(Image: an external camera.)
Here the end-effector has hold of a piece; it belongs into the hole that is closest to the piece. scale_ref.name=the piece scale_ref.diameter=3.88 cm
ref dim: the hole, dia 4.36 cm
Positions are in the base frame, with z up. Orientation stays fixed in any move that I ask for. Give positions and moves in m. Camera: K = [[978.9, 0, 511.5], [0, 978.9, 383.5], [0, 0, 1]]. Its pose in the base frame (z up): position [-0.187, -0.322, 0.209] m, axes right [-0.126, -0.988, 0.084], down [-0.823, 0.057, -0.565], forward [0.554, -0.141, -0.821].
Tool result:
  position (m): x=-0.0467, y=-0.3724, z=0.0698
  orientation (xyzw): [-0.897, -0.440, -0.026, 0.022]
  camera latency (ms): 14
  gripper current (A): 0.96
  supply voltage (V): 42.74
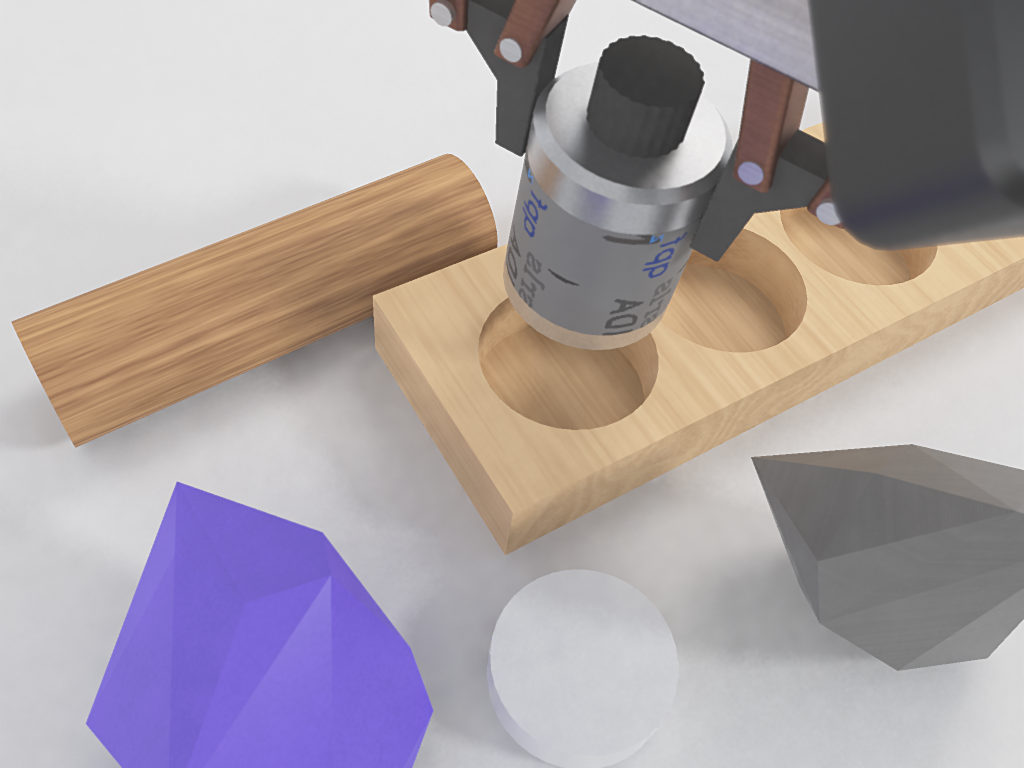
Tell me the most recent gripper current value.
0.96 A
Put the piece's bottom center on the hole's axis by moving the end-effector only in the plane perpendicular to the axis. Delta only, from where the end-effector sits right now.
x=-0.0078, y=0.0030, z=0.0000
